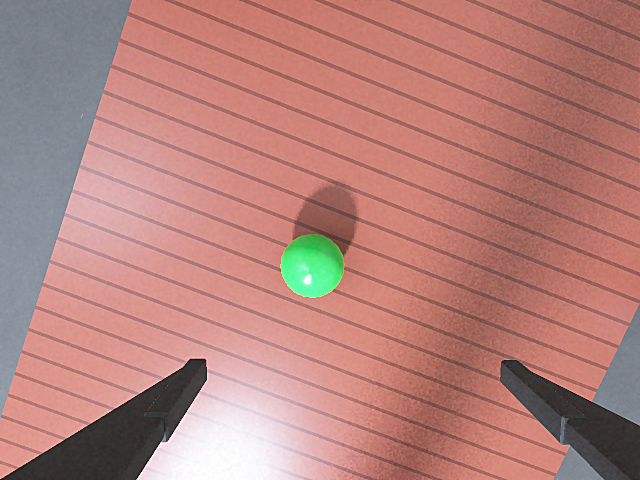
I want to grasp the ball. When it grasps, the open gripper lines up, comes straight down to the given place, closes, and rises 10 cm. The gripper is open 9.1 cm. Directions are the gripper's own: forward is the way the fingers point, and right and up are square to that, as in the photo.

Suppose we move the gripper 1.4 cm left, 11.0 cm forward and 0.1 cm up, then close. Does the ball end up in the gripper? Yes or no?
No

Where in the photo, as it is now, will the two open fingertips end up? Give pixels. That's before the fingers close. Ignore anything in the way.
[238, 285] and [390, 286]

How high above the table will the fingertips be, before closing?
4.7 cm
